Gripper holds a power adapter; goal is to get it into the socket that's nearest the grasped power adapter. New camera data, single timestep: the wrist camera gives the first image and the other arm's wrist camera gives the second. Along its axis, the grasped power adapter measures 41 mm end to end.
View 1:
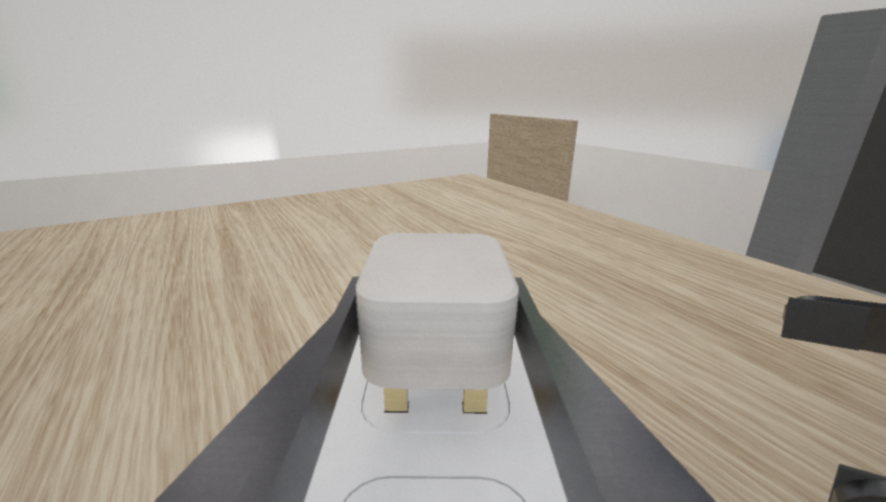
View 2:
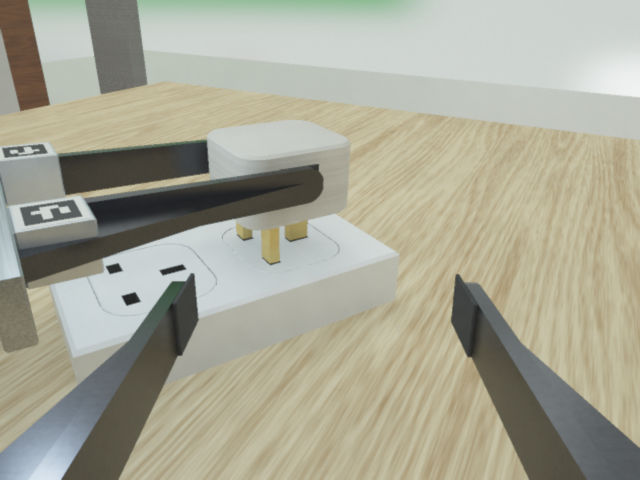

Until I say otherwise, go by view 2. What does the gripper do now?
It's lined up and straight, so slide it straight in.
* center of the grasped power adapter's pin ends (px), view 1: (435, 384)
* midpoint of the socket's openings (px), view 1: (435, 383)
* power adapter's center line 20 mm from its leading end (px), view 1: (436, 327)
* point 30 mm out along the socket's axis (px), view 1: (435, 297)
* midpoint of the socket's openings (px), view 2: (279, 241)
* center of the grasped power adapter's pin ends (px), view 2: (279, 241)
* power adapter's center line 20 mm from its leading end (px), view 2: (278, 193)
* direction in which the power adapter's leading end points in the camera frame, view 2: [-0.03, 0.89, 0.45]
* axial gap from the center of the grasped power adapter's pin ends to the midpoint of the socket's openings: 0 mm
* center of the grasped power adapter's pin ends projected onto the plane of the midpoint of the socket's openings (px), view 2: (279, 242)
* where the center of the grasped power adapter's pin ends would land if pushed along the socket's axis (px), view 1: (435, 384)
